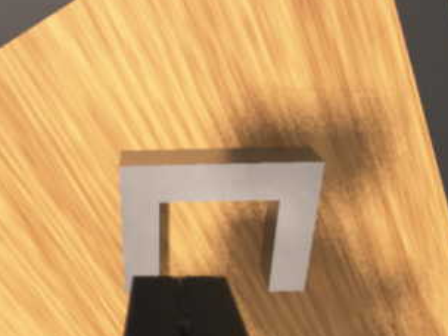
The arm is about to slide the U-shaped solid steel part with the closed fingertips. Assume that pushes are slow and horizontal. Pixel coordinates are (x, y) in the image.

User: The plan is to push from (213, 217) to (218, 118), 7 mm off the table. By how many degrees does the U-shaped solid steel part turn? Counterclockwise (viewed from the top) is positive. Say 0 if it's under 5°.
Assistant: 0

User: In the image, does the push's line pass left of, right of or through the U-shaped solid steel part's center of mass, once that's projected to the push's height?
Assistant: Through it

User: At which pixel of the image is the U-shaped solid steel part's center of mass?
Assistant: (215, 208)

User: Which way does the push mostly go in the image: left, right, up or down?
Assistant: up
